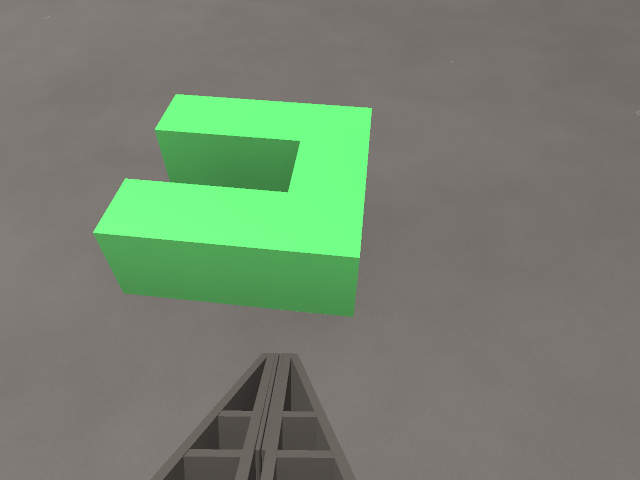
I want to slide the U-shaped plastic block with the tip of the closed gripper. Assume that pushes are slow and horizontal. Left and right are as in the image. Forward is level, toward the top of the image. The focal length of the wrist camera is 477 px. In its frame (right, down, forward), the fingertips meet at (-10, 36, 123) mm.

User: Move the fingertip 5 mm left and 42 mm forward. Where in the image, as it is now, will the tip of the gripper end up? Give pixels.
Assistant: (270, 254)

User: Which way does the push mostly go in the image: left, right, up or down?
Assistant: up

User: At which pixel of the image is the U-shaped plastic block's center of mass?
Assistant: (266, 195)

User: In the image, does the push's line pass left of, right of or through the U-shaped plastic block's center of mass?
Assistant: Through it

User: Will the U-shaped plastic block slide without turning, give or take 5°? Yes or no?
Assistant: Yes

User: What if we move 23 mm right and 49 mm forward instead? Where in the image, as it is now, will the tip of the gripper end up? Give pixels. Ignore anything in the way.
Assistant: (359, 238)

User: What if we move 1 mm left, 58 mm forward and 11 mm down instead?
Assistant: (287, 240)

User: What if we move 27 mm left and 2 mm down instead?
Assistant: (175, 383)

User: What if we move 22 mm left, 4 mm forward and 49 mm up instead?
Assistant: (148, 242)

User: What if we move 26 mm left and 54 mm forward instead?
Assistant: (211, 228)
